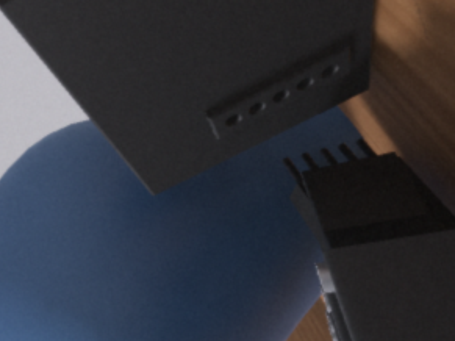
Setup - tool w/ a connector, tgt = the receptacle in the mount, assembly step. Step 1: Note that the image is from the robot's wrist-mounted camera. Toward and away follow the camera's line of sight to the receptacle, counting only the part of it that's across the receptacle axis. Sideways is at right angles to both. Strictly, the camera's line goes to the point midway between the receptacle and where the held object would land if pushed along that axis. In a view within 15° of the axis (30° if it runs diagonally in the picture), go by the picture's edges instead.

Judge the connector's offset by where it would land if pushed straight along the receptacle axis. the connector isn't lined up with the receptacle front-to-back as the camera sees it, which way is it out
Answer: back, away from the camera
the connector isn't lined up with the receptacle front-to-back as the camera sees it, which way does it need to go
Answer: forward, toward the camera
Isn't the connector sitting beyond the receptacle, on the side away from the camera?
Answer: Yes
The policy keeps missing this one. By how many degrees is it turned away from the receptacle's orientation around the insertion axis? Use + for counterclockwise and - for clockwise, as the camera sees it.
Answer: -25°
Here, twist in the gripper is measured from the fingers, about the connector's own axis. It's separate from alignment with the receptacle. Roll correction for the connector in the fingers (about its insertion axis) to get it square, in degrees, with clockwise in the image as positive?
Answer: -25°
